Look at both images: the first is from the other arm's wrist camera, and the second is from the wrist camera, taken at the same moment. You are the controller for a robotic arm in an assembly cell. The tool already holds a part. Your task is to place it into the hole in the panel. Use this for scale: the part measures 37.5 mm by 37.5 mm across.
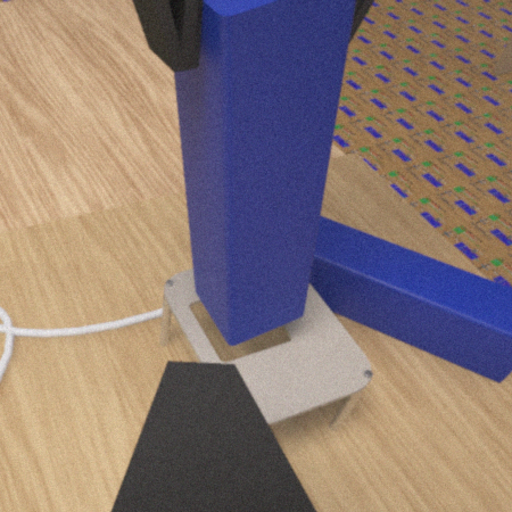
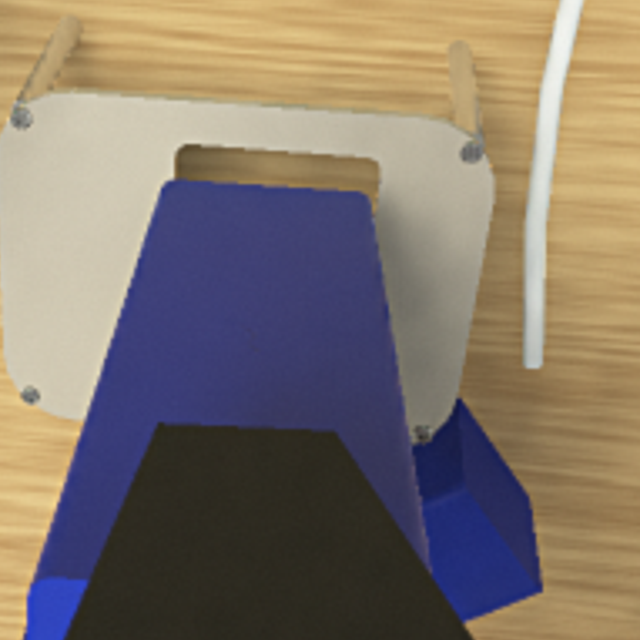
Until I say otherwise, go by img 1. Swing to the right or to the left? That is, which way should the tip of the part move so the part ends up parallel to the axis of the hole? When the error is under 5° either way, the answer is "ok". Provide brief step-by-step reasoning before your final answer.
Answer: Tip at x=248, y=301
50 mm back along its center line: x=250, y=219
If it were straight, that would be at x=272, y=215
The difference has a component of 20.0 px to the left
At about 2.64 px/mm, that's 20.0 / 2.64 = 7.6 mm
Its back end leans asin(7.6 / 50) = 9° that way, so its tip points to the right
Answer: left
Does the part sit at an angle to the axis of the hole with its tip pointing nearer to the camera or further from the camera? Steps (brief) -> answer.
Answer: If it were straight, the part would be seen about 43° from end-on
It's seen about 39° from end-on
Its back end leans 43 - 39 = 4° nearer to the camera, so its tip points further from the camera
Answer: further
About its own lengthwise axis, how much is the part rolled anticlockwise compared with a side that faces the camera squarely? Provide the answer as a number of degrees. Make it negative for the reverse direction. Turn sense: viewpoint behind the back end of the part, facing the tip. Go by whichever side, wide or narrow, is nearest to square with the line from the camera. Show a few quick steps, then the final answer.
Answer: Across its tip, its midline runs from x=210, y=317 to x=284, y=286
Square to the camera, that would run from x=206, y=301 to x=290, y=302
So it's rolled about 29° anticlockwise
Answer: 29
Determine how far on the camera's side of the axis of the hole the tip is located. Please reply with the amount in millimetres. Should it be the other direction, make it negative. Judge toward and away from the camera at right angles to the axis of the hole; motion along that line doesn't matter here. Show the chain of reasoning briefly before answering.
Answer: Img 1: tip at x=248, y=301, hole at x=239, y=321
Img 2: tip at x=257, y=285, hole at x=270, y=243
Let g be the gap along the axis, d the offset away from img 1's camera, and s the offset to the right in img 1
s ≈ 1.3 mm
In img 1 it looks 9.7 mm out along the axis: 0.65 g + 0.76 d = 9.7
In img 2 it looks -1.2 mm across the axis (right is positive): 0.8 d - 0.6 s = -1.2
Solving: g = 15.5 mm, d = -0.5 mm
Answer: 0.5
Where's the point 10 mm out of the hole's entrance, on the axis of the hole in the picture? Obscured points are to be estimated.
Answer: x=243, y=308
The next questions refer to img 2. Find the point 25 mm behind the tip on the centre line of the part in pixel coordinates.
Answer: x=253, y=336
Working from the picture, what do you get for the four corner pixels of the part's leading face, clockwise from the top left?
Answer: x=160, y=178, x=373, y=192, x=350, y=387, x=151, y=371
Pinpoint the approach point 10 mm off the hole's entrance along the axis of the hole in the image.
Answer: x=267, y=268
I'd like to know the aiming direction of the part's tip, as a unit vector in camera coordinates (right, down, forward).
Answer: [0.11, -0.43, 0.89]
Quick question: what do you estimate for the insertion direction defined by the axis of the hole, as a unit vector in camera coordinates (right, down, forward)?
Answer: [0.14, -0.58, 0.80]
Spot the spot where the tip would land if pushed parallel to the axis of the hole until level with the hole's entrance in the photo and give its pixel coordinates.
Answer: x=263, y=245
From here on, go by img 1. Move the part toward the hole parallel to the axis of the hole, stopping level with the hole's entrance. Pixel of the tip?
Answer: x=242, y=323
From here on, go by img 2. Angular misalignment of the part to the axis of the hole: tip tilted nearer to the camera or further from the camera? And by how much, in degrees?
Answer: 10° further
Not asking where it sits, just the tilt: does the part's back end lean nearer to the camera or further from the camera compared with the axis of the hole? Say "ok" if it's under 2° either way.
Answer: nearer
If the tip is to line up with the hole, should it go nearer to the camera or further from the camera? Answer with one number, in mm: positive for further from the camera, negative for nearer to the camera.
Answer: -0.7
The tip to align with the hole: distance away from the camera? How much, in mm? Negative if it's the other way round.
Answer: -0.7
